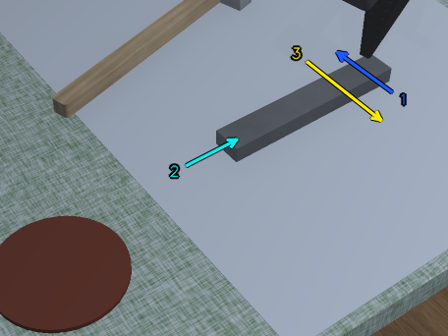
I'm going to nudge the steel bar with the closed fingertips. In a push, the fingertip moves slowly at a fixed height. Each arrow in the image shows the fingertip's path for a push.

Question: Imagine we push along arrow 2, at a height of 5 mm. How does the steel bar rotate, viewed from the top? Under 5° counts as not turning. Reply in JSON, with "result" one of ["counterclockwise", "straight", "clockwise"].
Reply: {"result": "straight"}
